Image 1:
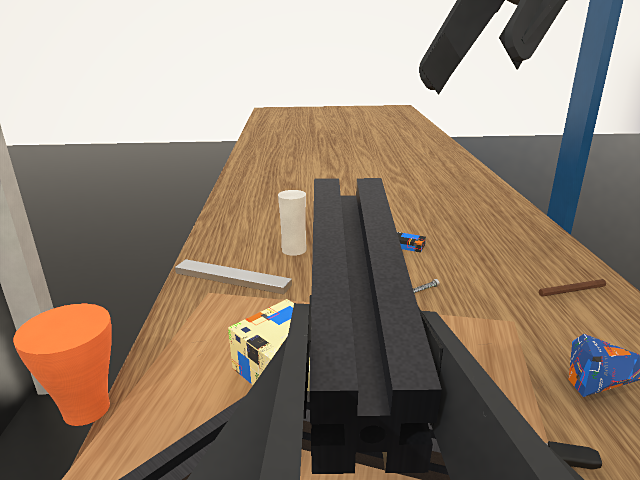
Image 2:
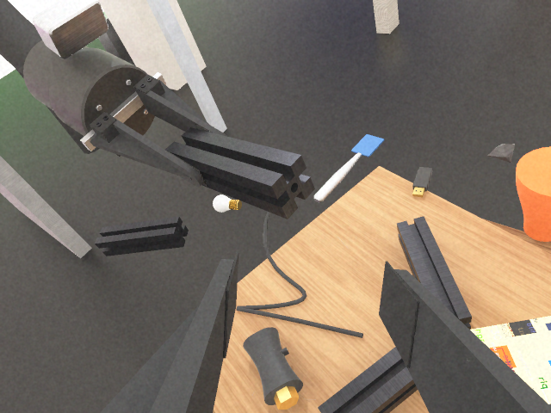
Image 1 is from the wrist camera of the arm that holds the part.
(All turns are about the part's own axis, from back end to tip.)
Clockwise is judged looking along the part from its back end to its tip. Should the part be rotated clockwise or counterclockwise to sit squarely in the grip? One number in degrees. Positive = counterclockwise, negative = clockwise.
-4

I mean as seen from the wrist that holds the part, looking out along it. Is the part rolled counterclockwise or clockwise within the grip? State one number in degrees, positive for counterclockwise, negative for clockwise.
4

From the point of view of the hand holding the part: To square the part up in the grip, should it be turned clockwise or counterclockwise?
Clockwise
